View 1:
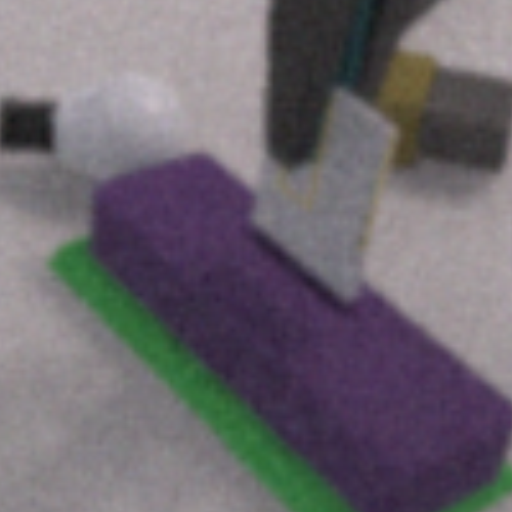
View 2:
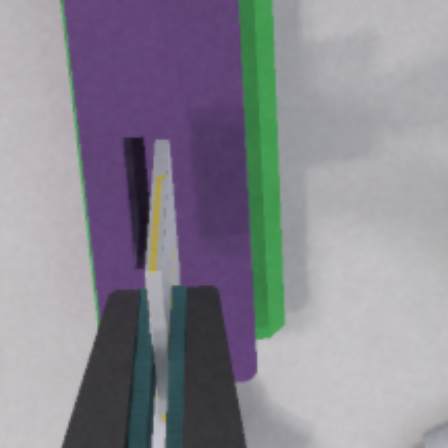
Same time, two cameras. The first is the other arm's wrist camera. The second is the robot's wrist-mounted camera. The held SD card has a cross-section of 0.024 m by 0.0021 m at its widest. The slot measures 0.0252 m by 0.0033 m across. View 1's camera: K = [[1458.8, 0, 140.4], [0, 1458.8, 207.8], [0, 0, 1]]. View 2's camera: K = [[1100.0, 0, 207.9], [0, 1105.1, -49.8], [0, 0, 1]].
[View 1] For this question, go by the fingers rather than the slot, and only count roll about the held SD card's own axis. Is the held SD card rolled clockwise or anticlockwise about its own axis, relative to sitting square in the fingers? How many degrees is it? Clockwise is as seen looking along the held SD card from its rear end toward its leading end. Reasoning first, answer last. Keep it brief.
Across its leading end, its midline runs from [255, 218] to [351, 299]
Square in the fingers, that would run from [255, 218] to [351, 299]
So it's rolled about 0°
Answer: 0°
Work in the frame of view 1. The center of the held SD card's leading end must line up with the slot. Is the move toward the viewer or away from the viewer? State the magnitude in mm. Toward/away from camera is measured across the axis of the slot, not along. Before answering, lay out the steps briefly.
View 1: leading end at [302, 257], slot at [298, 270]
View 2: leading end at [167, 206], slot at [139, 205]
Let g be the gap along the axis, d the offset away from view 1's camera, and s the offset to the right in view 1
s ≈ 0.2 mm
In view 1 it looks 2.1 mm out along the axis: 0.8 g + 0.6 d = 2.1
In view 2 it looks 4.4 mm across the axis (right is positive): -0.63 d - 0.78 s = 4.4
Solving: g = 8.0 mm, d = -7.2 mm
Answer: away, 7.2 mm
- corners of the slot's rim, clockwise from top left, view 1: [244, 233], [259, 228], [355, 309], [340, 315]
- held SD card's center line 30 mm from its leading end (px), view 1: [336, 101]
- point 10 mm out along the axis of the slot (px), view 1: [308, 223]
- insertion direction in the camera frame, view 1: [-0.10, 0.81, 0.58]
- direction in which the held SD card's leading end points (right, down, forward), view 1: [-0.11, 0.80, 0.59]
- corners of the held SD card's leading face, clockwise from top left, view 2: [155, 139], [169, 138], [179, 271], [166, 271]
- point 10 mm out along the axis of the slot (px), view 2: [136, 243]
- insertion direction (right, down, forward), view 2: [-0.01, -0.36, 0.93]
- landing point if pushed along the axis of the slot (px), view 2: [169, 177]
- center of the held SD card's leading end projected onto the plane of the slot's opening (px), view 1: [294, 295]
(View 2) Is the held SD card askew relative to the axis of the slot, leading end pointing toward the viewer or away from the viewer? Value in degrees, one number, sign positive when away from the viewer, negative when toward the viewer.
+1
